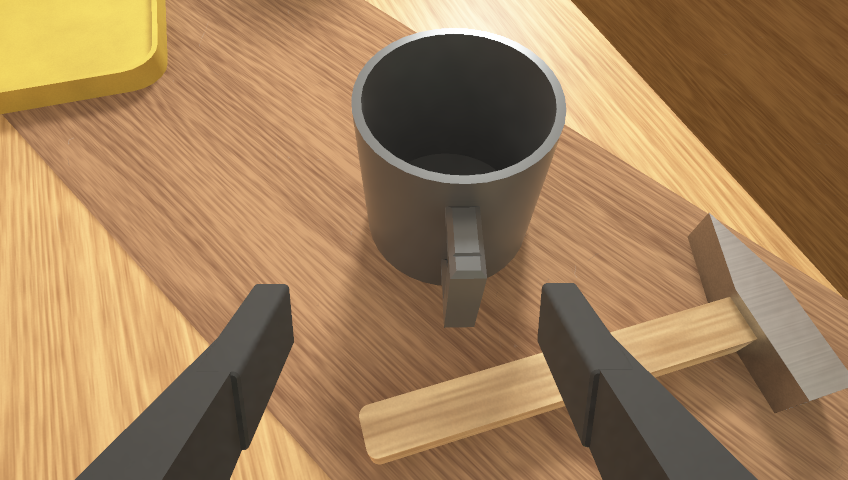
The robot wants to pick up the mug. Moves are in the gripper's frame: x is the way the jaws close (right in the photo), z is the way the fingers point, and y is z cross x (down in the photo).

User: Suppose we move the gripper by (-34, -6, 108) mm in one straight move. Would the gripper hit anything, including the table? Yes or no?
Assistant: Yes

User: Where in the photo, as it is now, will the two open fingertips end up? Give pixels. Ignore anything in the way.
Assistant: (268, 188) and (408, 188)

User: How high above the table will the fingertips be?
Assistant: 27 mm

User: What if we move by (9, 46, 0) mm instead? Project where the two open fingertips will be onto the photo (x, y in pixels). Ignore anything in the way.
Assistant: (336, 460) and (557, 459)

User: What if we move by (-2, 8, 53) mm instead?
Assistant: (323, 263) and (498, 263)

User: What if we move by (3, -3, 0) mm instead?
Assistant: (303, 304) and (551, 303)

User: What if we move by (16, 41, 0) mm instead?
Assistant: (362, 445) and (584, 443)
